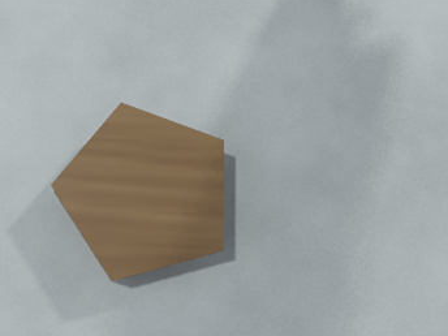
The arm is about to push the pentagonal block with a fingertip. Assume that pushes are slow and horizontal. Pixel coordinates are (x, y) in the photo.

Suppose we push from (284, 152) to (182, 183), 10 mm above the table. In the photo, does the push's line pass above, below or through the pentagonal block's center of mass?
Through it

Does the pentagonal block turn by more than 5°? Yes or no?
No
